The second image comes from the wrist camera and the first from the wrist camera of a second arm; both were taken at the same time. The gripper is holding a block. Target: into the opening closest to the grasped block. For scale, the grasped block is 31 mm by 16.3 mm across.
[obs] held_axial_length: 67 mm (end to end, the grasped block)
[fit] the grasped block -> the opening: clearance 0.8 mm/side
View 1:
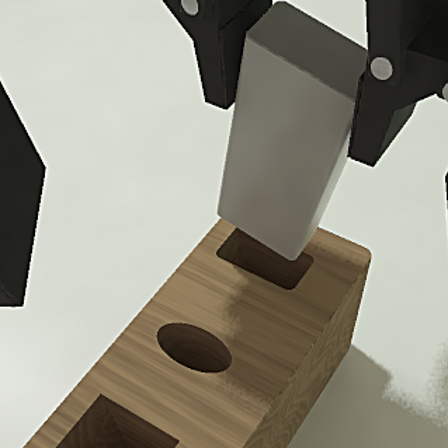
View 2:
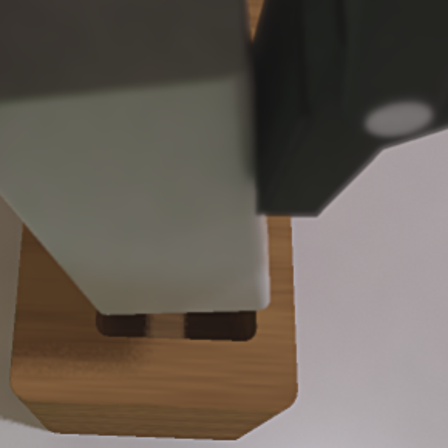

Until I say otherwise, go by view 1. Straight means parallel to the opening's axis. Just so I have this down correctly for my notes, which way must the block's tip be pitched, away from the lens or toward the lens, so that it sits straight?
Toward

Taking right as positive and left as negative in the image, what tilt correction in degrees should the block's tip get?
10°
